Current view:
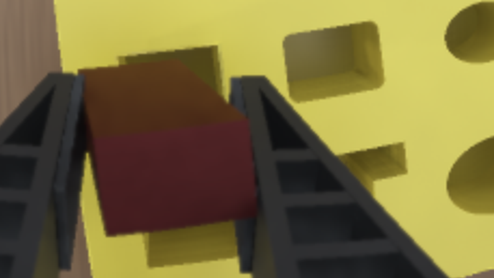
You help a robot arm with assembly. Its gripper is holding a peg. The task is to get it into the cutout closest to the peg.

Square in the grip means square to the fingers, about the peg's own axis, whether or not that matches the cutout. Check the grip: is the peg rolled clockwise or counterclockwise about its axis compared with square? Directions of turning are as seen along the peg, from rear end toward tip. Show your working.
Across its tip, its midline runs from (80, 102) to (181, 92)
Square in the fingers, that would run from (80, 97) to (181, 97)
So it's rolled about 6° counterclockwise
So: Counterclockwise

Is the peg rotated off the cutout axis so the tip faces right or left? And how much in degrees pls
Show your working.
Tip at (131, 98)
50 mm back along its center line: (174, 175)
If it were straight, that would be at (116, 171)
The difference has a component of 58.3 px right
At about 8.78 px/mm, that's 58.3 / 8.78 = 6.6 mm
Its rear end leans asin(6.6 / 50) = 8° that way, so its tip points left
So: Left, 8 degrees

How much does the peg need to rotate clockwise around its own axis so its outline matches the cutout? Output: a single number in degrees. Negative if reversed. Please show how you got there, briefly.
Across its tip, its midline runs from (80, 102) to (181, 92)
Matched to the cutout, that would run from (80, 103) to (181, 91)
So it's rolled about 1° clockwise
So: -1

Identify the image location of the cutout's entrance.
(171, 85)

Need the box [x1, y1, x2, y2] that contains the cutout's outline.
[117, 45, 226, 124]

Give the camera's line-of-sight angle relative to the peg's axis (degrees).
12 degrees

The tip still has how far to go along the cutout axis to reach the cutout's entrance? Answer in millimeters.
Can't tell exactly from nearly end-on: roughly 0 to 15 mm. A side view would settle it.

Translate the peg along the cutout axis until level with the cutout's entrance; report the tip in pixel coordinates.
(132, 91)
